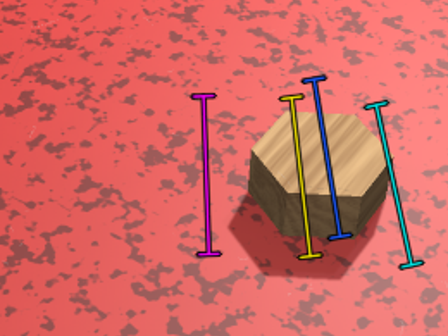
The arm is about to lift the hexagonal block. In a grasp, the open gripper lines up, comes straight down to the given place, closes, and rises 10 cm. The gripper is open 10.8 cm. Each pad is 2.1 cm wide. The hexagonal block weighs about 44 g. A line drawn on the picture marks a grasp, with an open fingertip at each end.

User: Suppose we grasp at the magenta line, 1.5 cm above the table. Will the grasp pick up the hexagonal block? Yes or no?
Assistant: No
